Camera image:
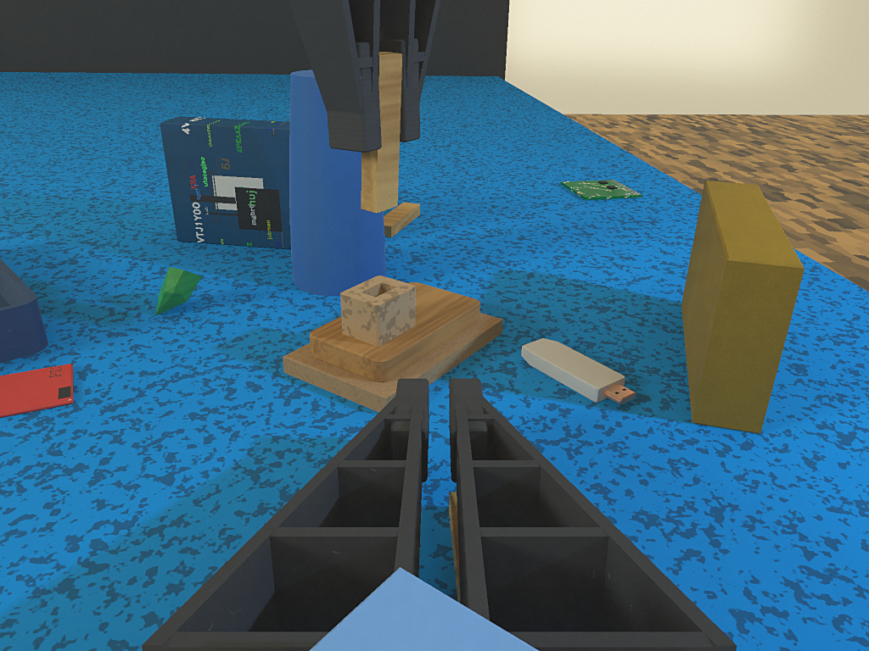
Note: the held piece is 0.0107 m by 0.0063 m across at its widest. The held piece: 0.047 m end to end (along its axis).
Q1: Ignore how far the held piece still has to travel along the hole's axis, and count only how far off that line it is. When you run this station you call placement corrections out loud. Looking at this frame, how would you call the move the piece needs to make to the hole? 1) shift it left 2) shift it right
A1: 1
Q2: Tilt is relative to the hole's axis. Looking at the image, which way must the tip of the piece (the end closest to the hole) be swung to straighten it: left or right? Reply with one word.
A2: right
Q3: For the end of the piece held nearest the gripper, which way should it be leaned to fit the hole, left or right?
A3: left
